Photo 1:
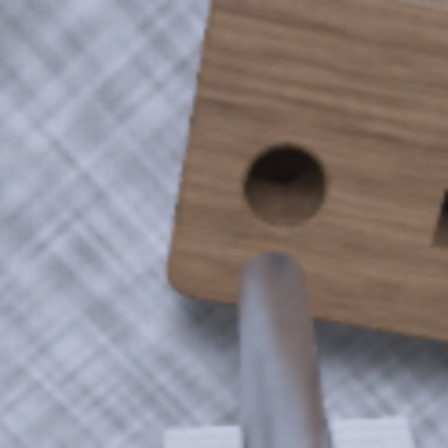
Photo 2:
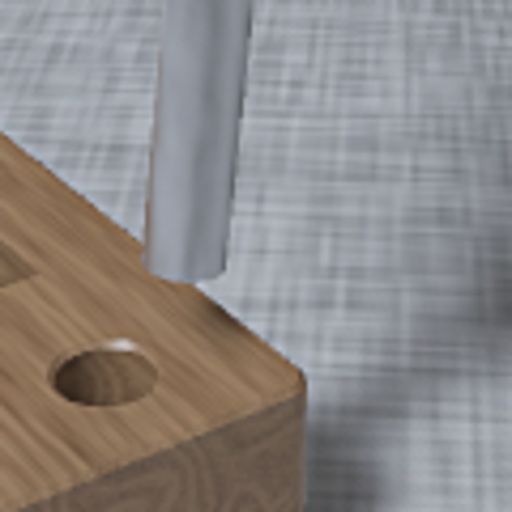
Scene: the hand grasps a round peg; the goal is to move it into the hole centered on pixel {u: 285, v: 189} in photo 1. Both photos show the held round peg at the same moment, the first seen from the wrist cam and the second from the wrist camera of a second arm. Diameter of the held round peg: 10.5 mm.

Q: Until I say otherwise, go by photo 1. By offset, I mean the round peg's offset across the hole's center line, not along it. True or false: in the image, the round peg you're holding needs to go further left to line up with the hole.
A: False
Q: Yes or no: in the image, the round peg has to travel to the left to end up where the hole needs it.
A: No
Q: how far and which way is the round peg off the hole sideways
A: 4.2 mm left
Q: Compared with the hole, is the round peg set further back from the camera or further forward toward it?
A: Further back
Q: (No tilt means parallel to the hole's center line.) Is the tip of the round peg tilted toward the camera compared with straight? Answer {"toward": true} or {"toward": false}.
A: {"toward": true}
